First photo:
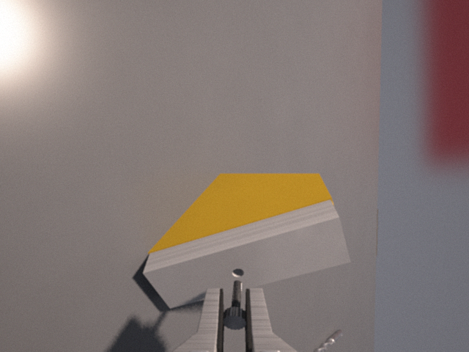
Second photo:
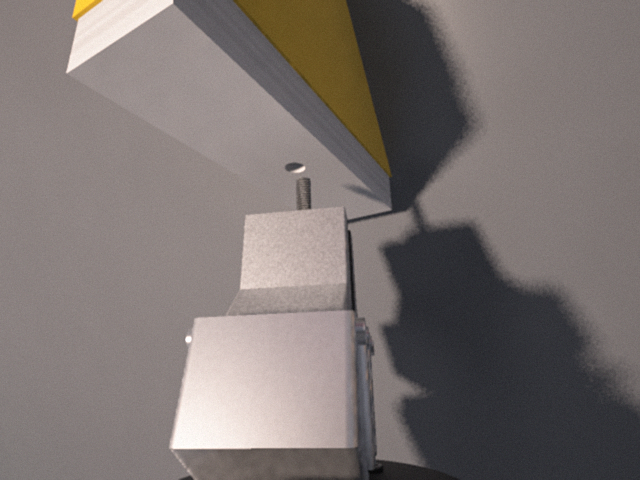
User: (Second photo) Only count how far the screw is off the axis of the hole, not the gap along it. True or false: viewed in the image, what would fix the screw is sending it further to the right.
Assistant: False

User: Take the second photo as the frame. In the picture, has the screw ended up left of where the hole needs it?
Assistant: No

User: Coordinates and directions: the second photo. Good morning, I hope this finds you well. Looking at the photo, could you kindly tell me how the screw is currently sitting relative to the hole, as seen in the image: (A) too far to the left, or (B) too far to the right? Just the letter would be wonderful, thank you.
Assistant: B
